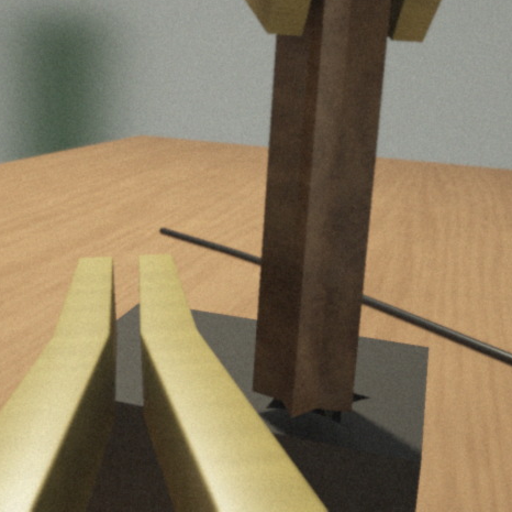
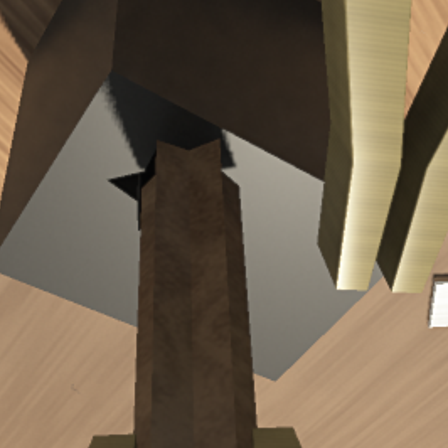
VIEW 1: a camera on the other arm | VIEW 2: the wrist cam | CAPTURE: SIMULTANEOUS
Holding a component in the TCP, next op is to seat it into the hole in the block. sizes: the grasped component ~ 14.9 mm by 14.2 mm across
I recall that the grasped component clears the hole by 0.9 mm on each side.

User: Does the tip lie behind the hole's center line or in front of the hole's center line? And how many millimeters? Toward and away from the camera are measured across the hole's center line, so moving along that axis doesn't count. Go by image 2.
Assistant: 5.8 mm in front
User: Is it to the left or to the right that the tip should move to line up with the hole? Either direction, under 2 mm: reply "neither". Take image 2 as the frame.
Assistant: Left
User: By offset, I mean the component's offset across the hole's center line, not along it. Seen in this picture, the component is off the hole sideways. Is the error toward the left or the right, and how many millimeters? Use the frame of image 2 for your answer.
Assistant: Toward the right, 3.5 mm
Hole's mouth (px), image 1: [311, 394]
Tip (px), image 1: [304, 394]
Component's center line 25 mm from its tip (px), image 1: [317, 232]
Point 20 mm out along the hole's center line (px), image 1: [321, 273]
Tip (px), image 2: [190, 174]
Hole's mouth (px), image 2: [167, 191]
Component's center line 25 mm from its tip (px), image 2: [192, 288]
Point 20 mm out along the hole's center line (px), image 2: [165, 280]
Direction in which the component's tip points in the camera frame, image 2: [-0.08, -0.74, 0.67]
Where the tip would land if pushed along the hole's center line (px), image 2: [190, 162]
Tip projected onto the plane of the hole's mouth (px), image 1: [302, 412]
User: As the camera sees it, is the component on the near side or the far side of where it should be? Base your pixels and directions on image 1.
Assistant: the near side
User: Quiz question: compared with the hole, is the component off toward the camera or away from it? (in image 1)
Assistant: Toward it
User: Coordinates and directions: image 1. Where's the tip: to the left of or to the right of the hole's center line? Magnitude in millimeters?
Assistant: 1.0 mm left
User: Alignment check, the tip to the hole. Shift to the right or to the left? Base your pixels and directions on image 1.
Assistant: Right
